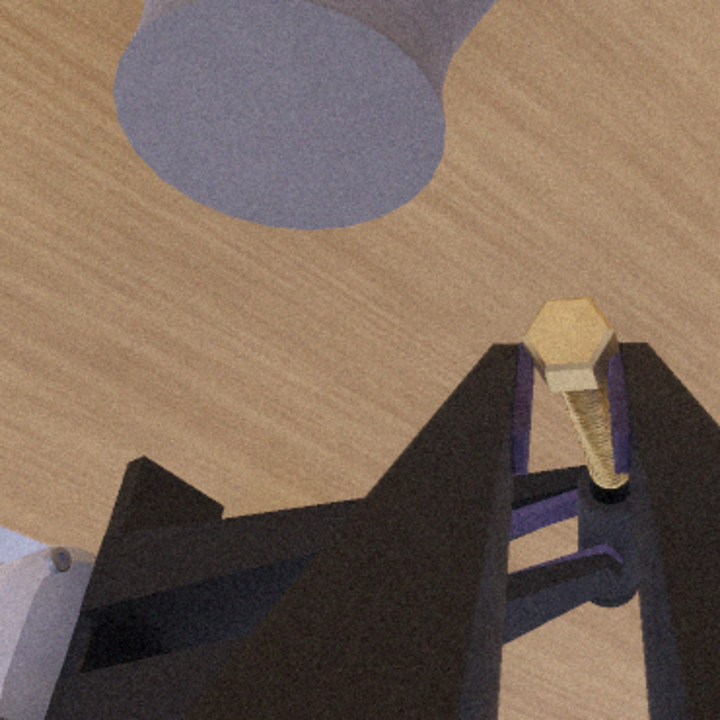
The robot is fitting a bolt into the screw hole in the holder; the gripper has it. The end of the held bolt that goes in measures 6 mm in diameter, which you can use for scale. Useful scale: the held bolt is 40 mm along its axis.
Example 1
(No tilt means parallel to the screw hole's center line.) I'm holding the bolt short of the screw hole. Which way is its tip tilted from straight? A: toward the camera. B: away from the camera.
B
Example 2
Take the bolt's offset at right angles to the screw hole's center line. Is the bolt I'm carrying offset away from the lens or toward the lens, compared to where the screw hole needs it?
It's offset toward the lens.
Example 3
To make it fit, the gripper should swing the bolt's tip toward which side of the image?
Left
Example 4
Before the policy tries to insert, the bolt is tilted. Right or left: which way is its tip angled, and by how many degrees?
Right, 7 degrees
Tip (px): [611, 469]
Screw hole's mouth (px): [610, 486]
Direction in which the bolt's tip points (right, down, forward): [0.13, 0.49, 0.86]
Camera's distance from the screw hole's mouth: 20.8 cm
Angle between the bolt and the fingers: 47 degrees
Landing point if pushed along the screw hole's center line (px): [610, 514]
